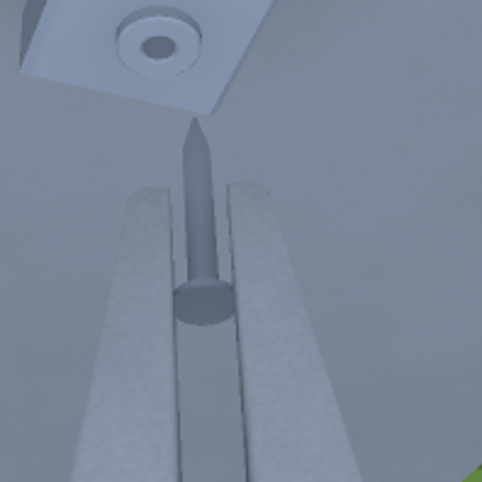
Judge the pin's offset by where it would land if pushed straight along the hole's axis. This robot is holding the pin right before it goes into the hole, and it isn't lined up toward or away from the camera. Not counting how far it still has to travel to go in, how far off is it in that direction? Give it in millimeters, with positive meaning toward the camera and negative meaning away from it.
-4.1 mm
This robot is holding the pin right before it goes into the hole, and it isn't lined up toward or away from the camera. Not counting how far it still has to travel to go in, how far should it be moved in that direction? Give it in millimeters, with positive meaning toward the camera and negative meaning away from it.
+4.1 mm
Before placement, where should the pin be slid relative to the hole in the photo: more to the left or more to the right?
It should be slid more to the left.
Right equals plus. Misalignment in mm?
4.0 mm
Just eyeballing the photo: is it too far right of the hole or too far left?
It's too far right.
